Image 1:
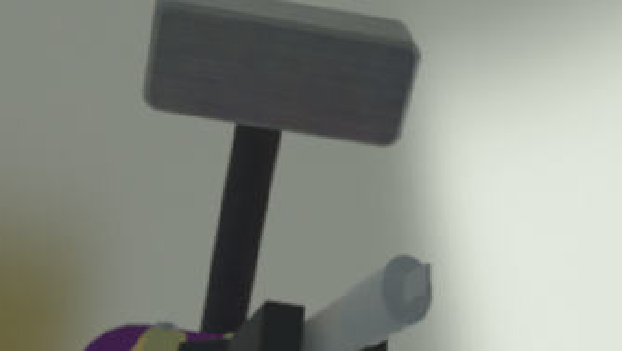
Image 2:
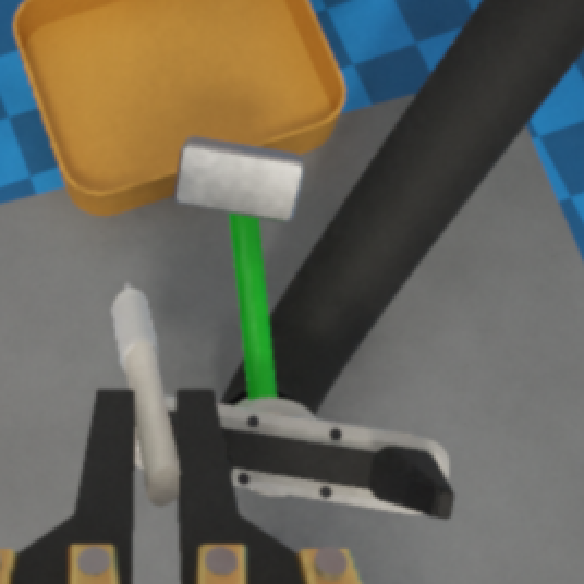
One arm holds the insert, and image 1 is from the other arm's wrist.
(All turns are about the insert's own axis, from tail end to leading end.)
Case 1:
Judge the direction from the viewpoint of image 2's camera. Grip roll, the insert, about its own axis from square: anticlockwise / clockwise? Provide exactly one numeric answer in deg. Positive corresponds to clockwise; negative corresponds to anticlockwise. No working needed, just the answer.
7
